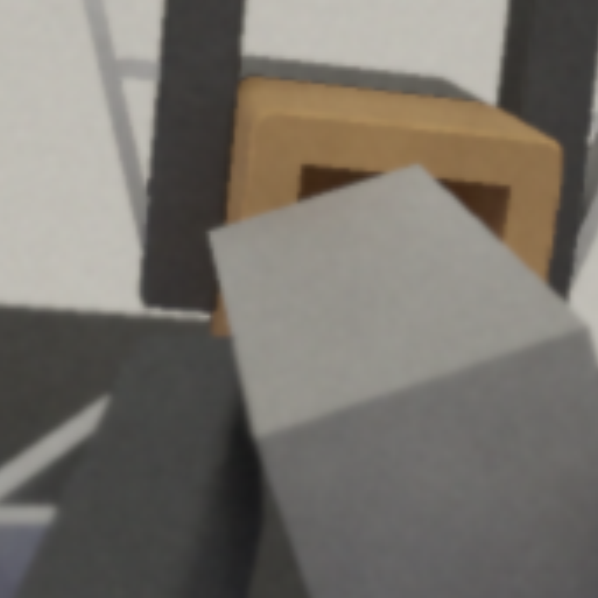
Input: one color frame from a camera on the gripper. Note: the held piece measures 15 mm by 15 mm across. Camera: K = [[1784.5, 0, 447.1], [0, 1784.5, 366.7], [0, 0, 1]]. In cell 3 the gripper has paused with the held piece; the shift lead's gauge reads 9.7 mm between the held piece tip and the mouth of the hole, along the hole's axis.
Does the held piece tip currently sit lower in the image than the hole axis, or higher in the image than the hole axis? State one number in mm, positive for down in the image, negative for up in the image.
-0.8
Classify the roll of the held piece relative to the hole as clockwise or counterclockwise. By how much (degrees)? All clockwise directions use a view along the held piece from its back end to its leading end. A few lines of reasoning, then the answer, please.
Across its leading end, its midline runs from (243, 333) to (448, 265)
Matched to the hole, that would run from (238, 289) to (451, 308)
So it's rolled about 24° counterclockwise
Answer: 24° counterclockwise
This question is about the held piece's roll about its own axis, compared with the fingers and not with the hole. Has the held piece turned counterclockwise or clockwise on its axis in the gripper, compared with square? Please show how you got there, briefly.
Across its leading end, its midline runs from (243, 333) to (448, 265)
Square in the fingers, that would run from (237, 303) to (452, 295)
So it's rolled about 16° counterclockwise
Answer: counterclockwise
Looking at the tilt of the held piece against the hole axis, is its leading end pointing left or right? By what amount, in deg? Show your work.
Leading end at (346, 299)
30 mm back along its center line: (410, 420)
If it were straight, that would be at (410, 420)
The difference has a component of 0.0 px left
At about 18.52 px/mm, that's 0.0 / 18.52 = 0.0 mm
Its back end leans asin(0.0 / 30) = 0° that way
Answer: 0°
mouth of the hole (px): (394, 279)
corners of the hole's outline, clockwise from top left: (301, 163), (511, 185), (483, 389), (278, 372)
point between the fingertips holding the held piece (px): (439, 432)
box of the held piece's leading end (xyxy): [208, 164, 477, 431]
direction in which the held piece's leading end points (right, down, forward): [-0.17, -0.25, 0.95]
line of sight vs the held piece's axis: 14°
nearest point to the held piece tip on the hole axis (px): (414, 307)
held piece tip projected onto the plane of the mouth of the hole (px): (331, 271)
